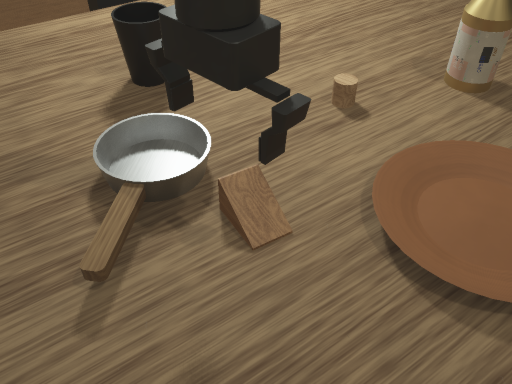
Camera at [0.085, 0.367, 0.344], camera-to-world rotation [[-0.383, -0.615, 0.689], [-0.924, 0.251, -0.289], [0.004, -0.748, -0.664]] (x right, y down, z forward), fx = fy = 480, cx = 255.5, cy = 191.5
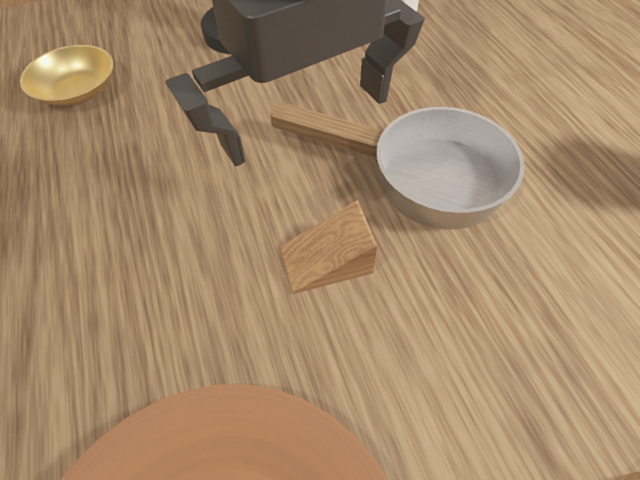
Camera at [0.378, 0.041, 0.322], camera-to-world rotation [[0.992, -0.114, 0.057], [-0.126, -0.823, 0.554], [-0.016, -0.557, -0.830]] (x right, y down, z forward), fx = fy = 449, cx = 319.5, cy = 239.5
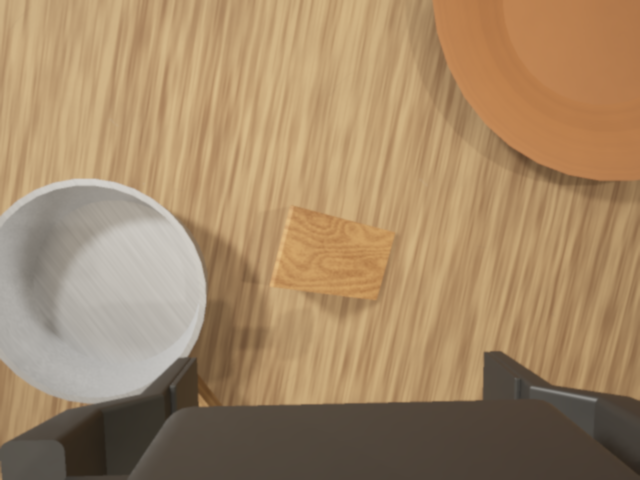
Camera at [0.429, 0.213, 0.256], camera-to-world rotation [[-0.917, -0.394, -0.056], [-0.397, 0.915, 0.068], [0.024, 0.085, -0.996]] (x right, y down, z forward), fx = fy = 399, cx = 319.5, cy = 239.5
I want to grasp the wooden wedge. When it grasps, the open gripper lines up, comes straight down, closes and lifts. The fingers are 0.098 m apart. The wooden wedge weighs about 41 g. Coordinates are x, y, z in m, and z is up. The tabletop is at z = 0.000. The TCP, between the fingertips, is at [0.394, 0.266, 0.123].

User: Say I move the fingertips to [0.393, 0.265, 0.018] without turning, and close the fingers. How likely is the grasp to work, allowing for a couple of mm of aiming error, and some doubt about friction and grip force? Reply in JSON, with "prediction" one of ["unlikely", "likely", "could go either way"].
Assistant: {"prediction": "unlikely"}

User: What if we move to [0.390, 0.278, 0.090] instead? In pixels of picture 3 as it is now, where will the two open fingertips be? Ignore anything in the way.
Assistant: [218, 383] and [445, 378]
